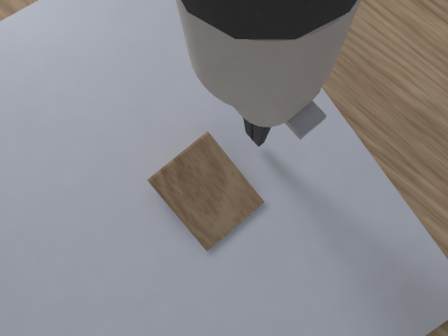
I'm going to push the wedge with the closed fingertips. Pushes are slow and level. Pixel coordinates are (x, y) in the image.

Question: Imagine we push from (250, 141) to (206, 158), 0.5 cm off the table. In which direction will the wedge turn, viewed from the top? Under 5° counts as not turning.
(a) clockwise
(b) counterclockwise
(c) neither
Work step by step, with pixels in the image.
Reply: In the image, it goes mostly left.
The center of mass is at (200, 184).
The push's line passes above the center of mass.
Pushing left, above the center of mass, turns it counterclockwise.
Answer: b
